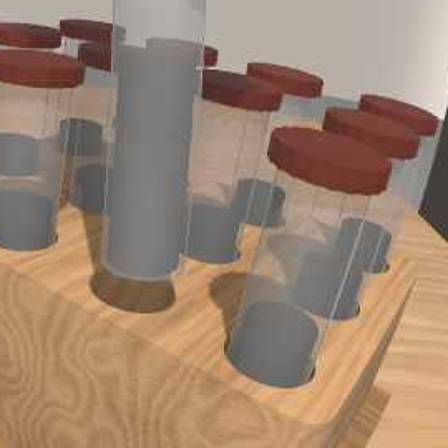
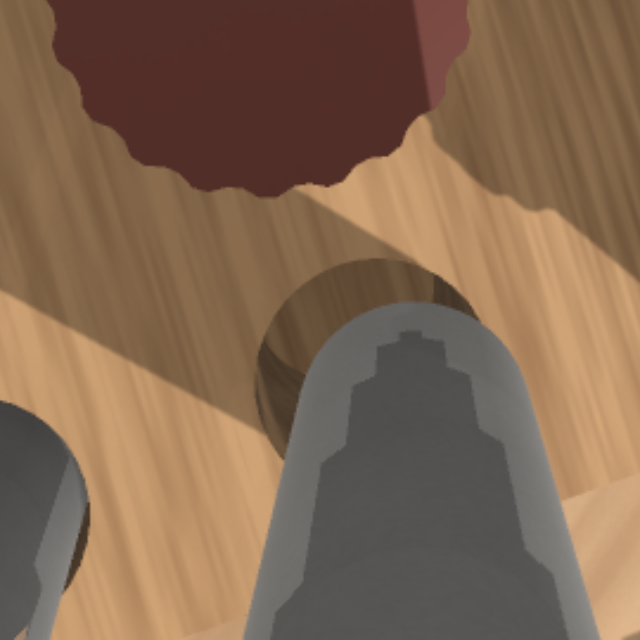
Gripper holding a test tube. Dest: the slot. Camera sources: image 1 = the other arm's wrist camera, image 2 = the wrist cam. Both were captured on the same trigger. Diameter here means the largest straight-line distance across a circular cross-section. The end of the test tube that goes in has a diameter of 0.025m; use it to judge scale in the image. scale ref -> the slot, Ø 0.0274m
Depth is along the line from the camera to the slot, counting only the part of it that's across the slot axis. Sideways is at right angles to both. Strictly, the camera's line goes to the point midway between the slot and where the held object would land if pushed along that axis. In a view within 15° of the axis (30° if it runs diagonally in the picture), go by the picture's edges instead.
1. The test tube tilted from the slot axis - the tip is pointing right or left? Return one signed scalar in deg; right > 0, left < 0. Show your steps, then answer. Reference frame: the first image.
Tip at (142, 266)
50 mm back along its center line: (155, 96)
If it were straight, that would be at (172, 100)
The difference has a component of 17.2 px left
At about 3.68 px/mm, that's 17.2 / 3.68 = 4.7 mm
Its rear end leans asin(4.7 / 50) = 5° that way, so its tip points right
=> 5

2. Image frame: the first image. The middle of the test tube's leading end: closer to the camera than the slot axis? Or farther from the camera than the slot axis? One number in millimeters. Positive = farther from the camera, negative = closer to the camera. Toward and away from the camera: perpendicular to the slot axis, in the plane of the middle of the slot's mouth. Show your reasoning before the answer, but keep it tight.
The first image: tip at (142, 266), slot at (132, 289)
The second image: tip at (414, 416), slot at (375, 379)
Let g be the gap along the axis, d the offset away from the first image's camera, and s the offset to the right in the first image
s ≈ 1.3 mm
In the first image it looks 7.0 mm out along the axis: 0.88 g + 0.48 d = 7.0
In the second image it looks 5.1 mm out along the axis: 0.28 g - 0.87 d - 0.41 s = 5.1
Solving: g = 9.8 mm, d = -3.3 mm
=> -3.3

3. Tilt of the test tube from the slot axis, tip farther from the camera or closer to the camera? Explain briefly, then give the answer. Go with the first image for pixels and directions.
Tip at (142, 266)
50 mm back along its center line: (155, 96)
If it were straight, that would be at (172, 100)
The difference has a component of 3.0 px farther from the camera
At about 0.79 px/mm, that's 3.0 / 0.79 = 3.8 mm
Its rear end leans asin(3.8 / 50) = 4° that way, so its tip points closer to the camera
=> Closer

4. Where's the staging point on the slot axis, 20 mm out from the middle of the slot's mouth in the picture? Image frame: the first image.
(144, 230)

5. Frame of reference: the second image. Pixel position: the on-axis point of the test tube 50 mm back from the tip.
(420, 636)

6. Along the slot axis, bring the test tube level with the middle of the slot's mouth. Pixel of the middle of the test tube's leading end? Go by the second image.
(403, 390)

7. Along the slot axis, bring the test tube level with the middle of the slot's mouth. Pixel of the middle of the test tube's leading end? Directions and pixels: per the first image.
(135, 295)
